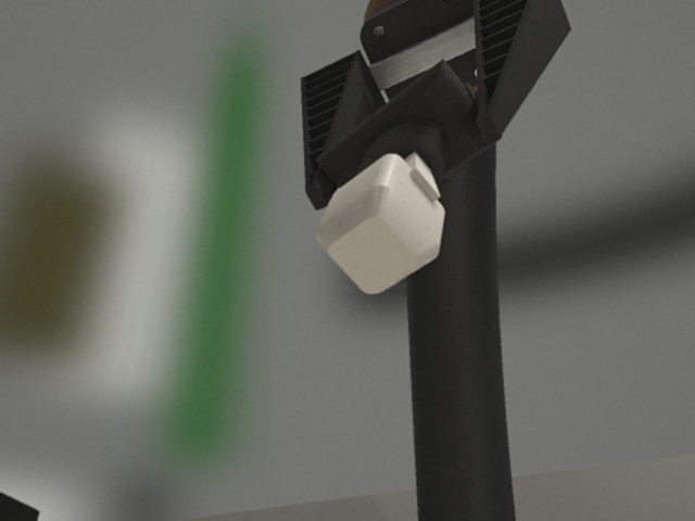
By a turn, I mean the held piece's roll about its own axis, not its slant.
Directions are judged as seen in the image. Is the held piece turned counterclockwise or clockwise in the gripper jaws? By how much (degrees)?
Counterclockwise, 14 degrees

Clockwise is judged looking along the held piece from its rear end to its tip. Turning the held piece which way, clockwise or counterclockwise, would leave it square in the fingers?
Counterclockwise

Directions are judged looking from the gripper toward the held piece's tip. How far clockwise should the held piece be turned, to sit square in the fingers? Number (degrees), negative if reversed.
-14
